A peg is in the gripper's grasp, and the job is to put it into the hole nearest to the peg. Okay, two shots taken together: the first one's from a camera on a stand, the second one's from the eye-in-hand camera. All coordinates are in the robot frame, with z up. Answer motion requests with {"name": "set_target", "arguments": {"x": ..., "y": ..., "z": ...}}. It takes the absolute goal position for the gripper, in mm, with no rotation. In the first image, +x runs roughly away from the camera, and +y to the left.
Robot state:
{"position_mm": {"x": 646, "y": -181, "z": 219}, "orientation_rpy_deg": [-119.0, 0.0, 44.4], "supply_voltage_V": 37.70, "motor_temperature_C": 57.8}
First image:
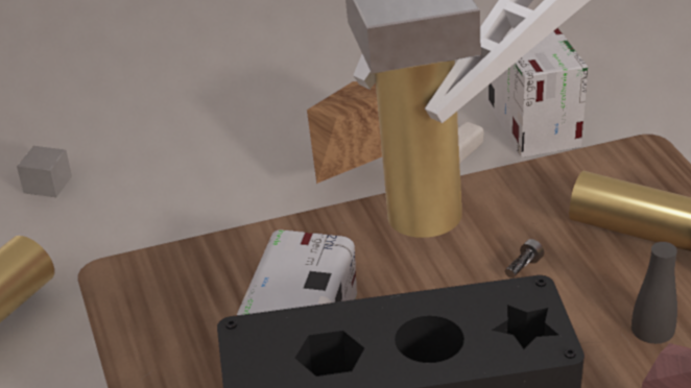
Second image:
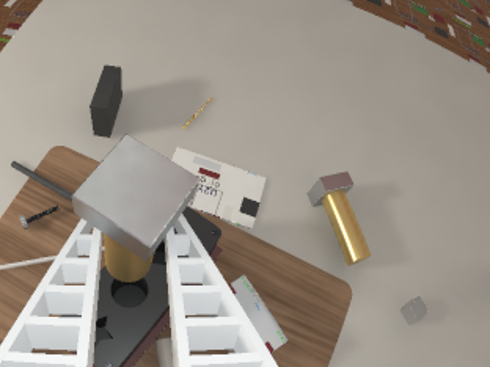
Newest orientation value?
[-119.0, 0.0, 44.4]

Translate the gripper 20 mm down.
{"name": "set_target", "arguments": {"x": 646, "y": -181, "z": 199}}
